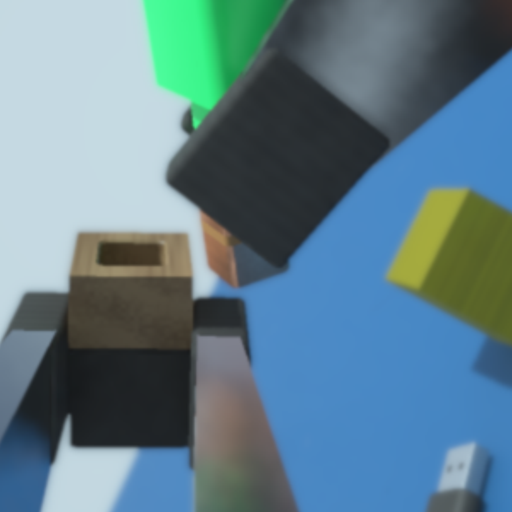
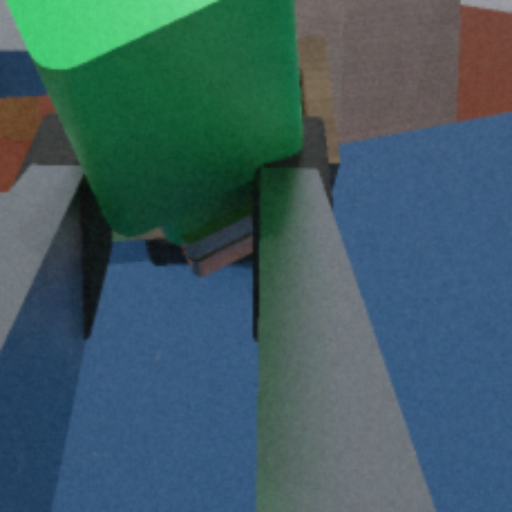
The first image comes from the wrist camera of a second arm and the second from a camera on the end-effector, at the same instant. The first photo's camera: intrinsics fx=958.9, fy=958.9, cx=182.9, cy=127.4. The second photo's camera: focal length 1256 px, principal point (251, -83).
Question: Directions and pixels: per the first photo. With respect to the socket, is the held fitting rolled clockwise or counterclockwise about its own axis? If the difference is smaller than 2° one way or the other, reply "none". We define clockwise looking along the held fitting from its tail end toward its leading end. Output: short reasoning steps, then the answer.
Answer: Across its leading end, its midline runs from (219, 279) to (277, 259)
Matched to the socket, that would run from (216, 274) to (281, 264)
So it's rolled about 22° counterclockwise
Answer: Counterclockwise

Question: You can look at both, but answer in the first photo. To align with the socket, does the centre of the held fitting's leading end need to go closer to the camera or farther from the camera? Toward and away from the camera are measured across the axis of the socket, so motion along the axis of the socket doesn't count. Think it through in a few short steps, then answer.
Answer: The first photo: leading end at (248, 269), socket at (132, 252)
The second photo: leading end at (214, 232), socket at (267, 103)
Let g be the gap along the axis, d the offset away from the first photo's camera, and s the offset to the right in the first photo
s ≈ 14.5 mm
In the first photo it looks -1.9 mm out along the axis: 0.93 g + 0.37 d - 0.02 s = -1.9
In the second photo it looks -5.5 mm across the axis (right is positive): 1.0 d + 0.07 s = -5.5
Solving: g = 0.9 mm, d = -6.5 mm
Answer: Farther

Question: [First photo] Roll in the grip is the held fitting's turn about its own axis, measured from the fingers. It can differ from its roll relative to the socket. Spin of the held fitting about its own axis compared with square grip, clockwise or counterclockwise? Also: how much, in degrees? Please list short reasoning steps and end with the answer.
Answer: Across its leading end, its midline runs from (219, 279) to (277, 259)
Square in the fingers, that would run from (216, 272) to (281, 265)
So it's rolled about 27° counterclockwise
Answer: 27° counterclockwise

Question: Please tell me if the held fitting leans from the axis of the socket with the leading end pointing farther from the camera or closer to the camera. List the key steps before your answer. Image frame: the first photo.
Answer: If it were straight, the held fitting would be seen about 67° from end-on
It's seen about 64° from end-on
Its tail end leans 67 - 64 = 3° closer to the camera, so its leading end points farther from the camera
Answer: Farther

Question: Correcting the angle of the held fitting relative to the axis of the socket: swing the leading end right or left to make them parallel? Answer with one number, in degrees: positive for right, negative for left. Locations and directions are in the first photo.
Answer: -10

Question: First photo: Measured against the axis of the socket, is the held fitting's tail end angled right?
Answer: No

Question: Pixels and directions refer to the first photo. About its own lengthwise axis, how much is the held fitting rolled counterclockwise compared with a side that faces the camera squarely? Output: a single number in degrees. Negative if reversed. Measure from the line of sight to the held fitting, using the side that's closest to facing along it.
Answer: 24

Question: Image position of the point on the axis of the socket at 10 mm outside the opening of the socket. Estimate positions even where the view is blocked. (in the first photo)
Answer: (133, 177)

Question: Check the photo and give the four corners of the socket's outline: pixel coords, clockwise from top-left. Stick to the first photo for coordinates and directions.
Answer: (100, 240), (164, 240), (165, 265), (97, 265)

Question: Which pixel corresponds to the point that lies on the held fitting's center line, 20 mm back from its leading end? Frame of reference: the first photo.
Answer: (226, 111)

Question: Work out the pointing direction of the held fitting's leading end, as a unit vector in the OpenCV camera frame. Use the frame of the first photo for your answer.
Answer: [0.15, 0.95, 0.29]

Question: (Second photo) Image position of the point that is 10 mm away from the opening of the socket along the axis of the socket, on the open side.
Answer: (268, 80)

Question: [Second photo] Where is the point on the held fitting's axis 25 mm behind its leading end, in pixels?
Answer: (192, 143)

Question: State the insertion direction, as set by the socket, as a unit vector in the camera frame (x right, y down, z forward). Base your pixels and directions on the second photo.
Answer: [0.01, 0.39, 0.92]

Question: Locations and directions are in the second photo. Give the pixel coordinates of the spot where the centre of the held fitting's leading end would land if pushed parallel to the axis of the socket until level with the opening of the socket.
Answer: (214, 234)

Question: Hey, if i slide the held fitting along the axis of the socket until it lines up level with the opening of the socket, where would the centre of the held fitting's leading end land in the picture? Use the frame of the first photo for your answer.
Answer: (248, 276)

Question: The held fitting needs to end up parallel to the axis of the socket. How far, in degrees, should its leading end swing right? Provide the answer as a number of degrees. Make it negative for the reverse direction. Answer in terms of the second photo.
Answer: -3
